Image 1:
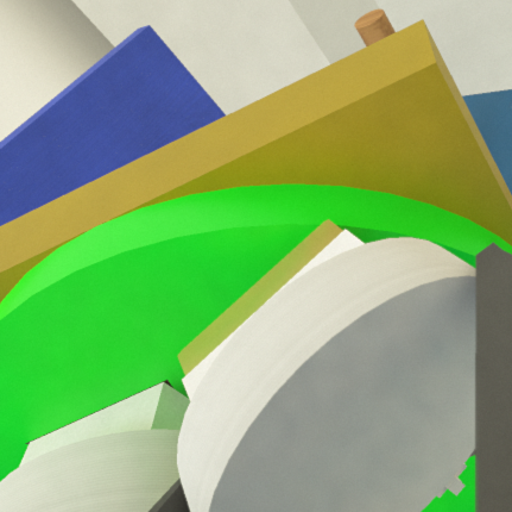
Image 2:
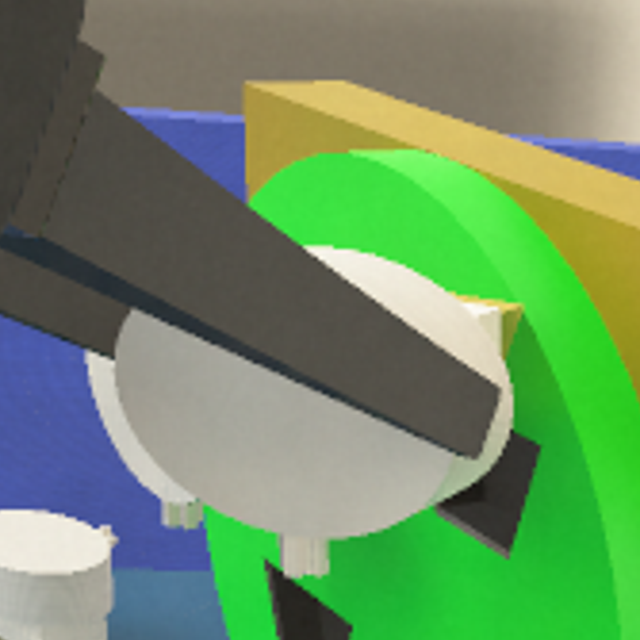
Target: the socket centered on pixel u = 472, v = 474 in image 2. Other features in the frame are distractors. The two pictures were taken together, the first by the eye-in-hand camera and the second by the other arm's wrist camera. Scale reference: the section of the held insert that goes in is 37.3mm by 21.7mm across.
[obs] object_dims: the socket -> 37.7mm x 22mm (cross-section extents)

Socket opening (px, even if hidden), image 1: (353, 335)
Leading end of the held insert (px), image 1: (289, 313)
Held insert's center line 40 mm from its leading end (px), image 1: (373, 417)
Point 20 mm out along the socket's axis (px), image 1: (355, 405)
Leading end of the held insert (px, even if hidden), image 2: (426, 352)
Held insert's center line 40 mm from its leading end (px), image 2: (293, 398)
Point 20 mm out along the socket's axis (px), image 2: (374, 492)
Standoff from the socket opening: 9.2 mm
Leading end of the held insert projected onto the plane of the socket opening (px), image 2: (472, 346)
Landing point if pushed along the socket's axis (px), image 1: (292, 282)
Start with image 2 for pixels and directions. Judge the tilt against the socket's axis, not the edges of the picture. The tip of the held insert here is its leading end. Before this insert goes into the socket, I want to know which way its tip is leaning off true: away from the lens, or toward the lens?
Away from the lens
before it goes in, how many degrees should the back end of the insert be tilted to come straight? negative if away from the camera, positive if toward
-29°
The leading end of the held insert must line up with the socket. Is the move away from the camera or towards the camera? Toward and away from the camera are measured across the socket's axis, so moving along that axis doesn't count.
Away
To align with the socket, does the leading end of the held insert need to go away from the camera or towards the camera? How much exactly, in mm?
Away, 7.1 mm
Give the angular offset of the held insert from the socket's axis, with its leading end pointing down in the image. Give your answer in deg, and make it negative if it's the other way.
-7
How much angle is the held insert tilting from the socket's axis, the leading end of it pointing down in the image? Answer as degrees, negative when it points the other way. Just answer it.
-7
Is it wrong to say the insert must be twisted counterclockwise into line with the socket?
Yes
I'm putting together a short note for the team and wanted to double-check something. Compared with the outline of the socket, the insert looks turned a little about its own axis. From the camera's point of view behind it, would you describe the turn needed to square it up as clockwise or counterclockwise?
Clockwise
